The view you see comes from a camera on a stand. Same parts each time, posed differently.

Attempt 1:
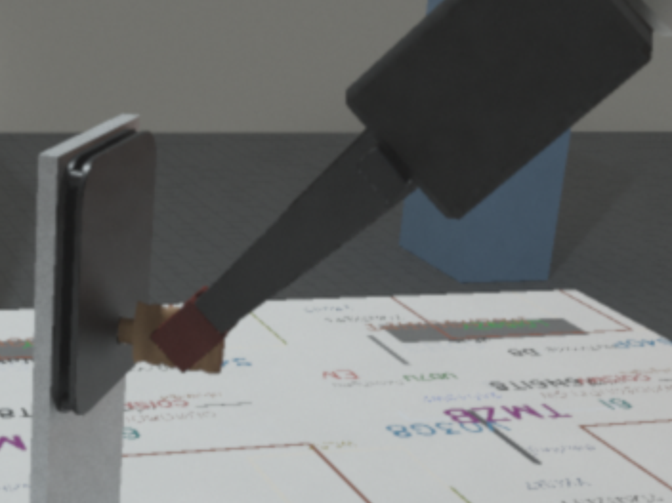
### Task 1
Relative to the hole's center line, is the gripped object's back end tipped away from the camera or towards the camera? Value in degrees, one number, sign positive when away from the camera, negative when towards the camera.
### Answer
0
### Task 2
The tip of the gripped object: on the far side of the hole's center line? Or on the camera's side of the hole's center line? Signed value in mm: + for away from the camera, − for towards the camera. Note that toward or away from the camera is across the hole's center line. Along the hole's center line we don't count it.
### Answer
0.0
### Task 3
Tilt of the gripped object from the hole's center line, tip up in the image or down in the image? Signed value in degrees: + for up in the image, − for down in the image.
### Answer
0
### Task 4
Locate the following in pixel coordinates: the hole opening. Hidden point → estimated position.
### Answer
(120, 329)

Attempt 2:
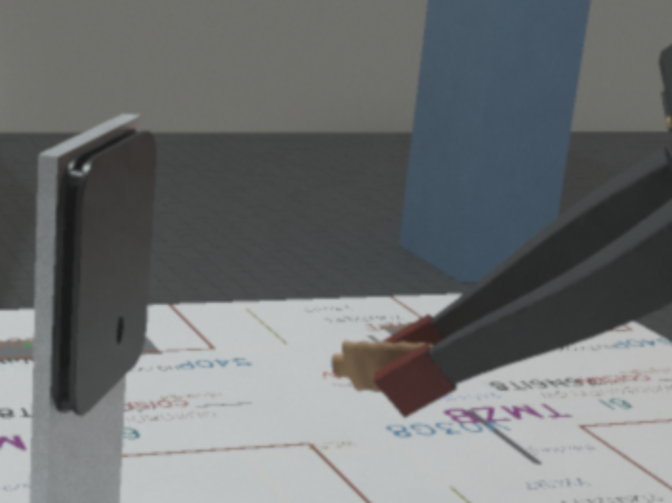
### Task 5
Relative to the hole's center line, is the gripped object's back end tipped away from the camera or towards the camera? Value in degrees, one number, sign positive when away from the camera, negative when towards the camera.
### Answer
-17
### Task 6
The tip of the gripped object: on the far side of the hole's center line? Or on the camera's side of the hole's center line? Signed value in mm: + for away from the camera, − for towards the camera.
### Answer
1.5
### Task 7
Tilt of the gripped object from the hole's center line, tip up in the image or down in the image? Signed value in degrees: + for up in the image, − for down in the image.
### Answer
-5
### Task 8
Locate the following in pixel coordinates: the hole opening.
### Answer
(120, 329)

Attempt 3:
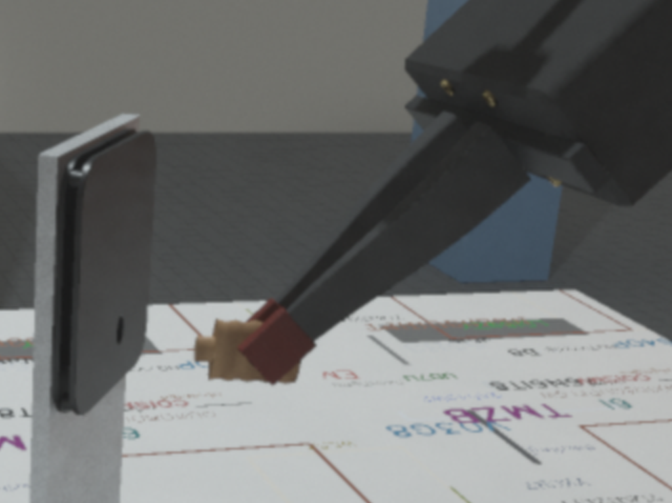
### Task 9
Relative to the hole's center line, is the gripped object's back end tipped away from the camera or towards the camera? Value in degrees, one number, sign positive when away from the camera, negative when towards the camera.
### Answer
26
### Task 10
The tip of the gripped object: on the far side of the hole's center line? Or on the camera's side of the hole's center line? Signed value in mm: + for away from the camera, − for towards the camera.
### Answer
-3.3
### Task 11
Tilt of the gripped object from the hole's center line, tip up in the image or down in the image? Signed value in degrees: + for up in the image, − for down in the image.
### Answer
-5
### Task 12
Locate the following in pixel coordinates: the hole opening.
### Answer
(120, 329)

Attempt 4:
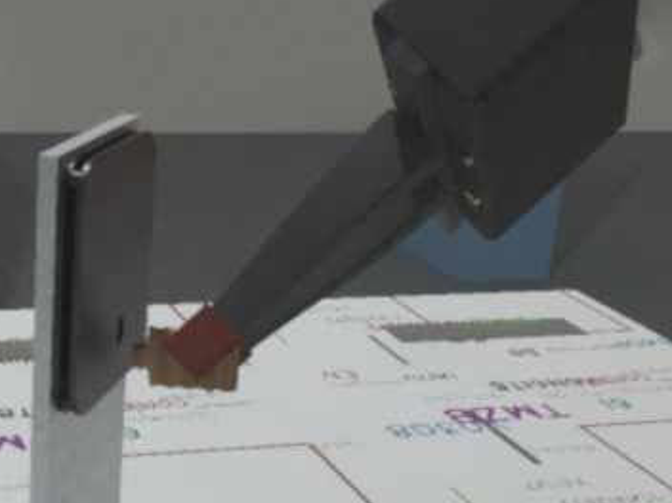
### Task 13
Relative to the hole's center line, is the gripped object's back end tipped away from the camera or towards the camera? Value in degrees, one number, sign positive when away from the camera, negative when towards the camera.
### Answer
-1
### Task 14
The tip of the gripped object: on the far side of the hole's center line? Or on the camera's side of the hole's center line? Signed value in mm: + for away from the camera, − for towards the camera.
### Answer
4.1
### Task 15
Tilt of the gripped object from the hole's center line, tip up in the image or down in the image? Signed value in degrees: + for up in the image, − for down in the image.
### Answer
-5
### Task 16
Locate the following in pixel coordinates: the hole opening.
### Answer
(120, 329)

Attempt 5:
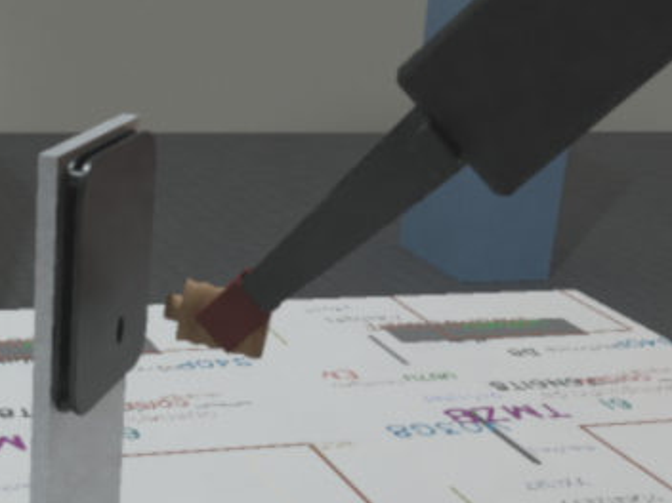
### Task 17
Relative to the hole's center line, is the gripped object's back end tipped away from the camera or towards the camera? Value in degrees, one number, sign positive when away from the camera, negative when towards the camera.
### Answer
2
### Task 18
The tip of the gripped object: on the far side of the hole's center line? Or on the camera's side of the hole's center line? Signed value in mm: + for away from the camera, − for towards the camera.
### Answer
9.0
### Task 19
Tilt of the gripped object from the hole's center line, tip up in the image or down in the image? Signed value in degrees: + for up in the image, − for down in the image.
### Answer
5
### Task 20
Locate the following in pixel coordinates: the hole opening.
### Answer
(120, 329)

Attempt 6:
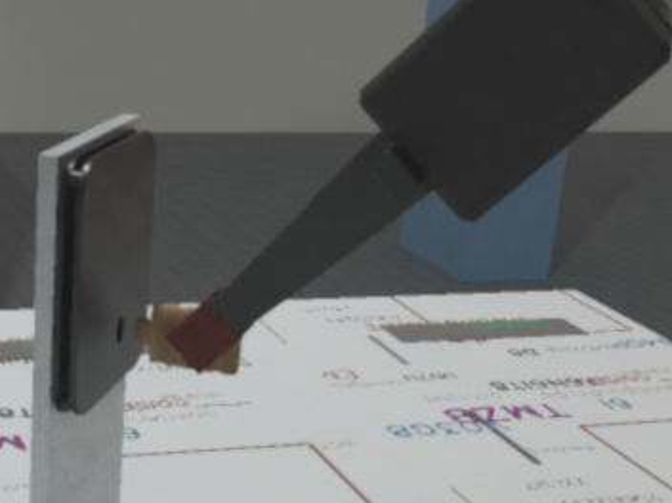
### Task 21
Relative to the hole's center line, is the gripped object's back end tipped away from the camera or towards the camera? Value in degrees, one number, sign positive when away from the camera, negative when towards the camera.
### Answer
-1
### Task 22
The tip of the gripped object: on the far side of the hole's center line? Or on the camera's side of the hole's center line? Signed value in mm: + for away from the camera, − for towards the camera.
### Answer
-1.2
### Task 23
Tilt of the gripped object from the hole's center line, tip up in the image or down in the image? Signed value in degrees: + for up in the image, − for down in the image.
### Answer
0
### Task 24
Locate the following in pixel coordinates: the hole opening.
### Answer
(120, 329)

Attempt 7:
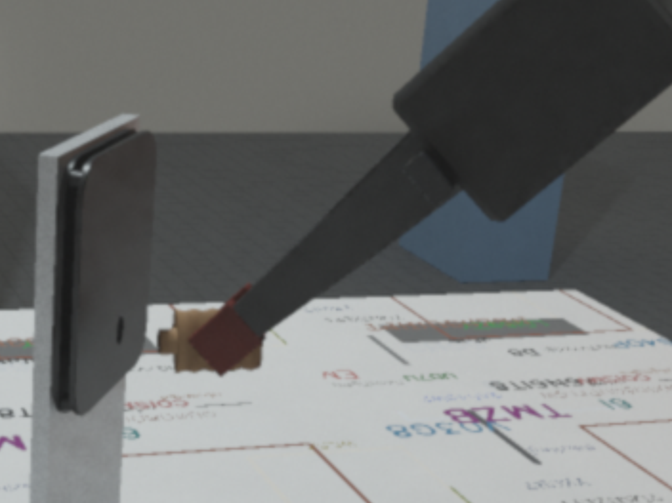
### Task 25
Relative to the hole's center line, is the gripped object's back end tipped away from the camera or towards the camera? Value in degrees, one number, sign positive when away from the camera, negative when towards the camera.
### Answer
31
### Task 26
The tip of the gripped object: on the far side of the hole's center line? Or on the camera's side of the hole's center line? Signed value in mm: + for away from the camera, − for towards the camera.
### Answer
0.5
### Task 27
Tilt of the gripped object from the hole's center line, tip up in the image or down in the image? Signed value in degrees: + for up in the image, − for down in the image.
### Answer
-10
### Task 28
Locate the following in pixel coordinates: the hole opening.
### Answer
(120, 329)

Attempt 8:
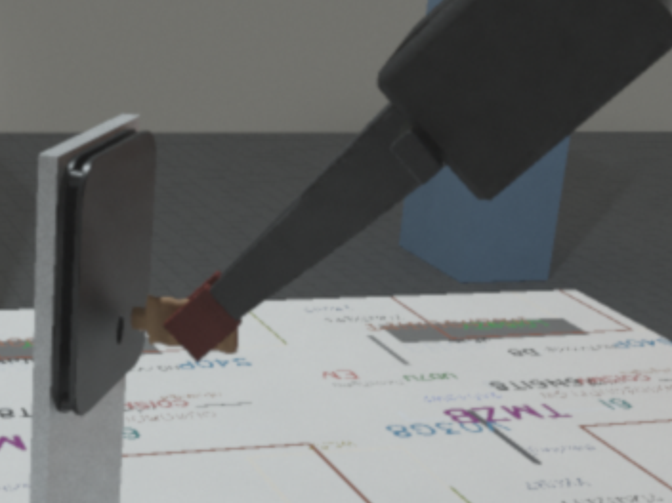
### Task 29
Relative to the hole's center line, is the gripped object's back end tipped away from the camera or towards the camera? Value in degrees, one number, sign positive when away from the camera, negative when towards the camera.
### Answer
3
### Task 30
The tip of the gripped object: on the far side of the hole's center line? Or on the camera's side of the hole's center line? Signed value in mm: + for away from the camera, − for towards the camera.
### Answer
1.2
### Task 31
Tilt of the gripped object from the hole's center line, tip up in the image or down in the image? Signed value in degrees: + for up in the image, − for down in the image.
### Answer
-1
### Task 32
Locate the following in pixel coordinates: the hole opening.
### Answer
(120, 329)
